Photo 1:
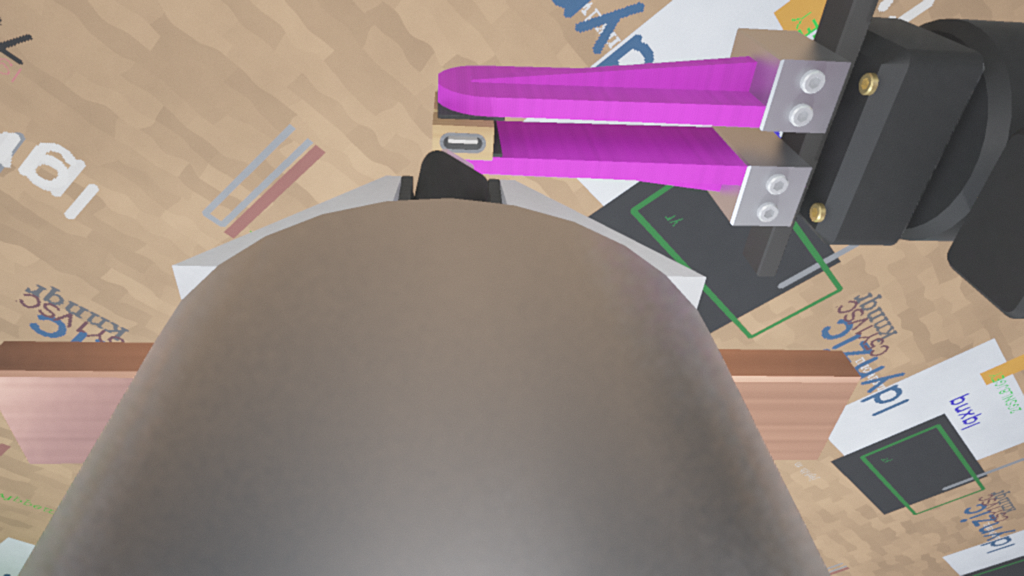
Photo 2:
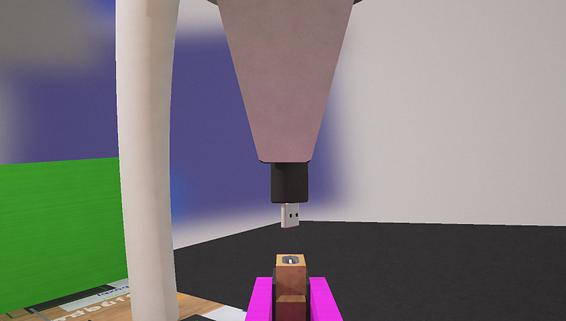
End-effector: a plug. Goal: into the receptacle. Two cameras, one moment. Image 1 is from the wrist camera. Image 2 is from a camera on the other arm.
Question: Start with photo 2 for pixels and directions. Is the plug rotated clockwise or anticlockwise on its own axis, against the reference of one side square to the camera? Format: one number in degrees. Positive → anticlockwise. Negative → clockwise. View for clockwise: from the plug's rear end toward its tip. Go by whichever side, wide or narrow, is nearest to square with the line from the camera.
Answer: -29

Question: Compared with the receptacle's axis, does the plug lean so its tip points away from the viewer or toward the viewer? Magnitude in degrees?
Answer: Toward, 3°

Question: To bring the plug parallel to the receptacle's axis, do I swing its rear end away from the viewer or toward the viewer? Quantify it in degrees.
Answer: Toward, 3°

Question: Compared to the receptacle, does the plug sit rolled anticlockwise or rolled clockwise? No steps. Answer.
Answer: Clockwise

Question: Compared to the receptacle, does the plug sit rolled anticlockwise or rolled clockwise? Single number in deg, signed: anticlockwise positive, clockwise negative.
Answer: -30

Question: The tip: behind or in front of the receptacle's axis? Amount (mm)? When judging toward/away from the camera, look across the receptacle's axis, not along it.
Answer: Behind, 1.3 mm

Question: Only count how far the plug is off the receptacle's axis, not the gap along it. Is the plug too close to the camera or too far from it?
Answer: Too far

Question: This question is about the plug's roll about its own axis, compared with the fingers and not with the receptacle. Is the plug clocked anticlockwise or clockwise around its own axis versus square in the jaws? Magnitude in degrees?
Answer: Clockwise, 30°
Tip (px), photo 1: (456, 160)
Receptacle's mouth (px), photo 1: (462, 143)
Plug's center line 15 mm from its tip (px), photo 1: (453, 192)
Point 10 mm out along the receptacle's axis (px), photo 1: (463, 161)
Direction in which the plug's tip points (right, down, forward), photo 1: [-0.01, -0.58, 0.82]
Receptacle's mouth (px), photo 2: (290, 259)
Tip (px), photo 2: (290, 226)
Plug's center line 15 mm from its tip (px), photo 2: (290, 175)
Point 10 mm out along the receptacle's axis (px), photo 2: (290, 225)
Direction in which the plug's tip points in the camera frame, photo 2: [0.00, 1.00, -0.07]
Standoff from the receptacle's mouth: 9.4 mm
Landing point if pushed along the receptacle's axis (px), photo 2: (290, 258)
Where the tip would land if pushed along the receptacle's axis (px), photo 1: (457, 143)
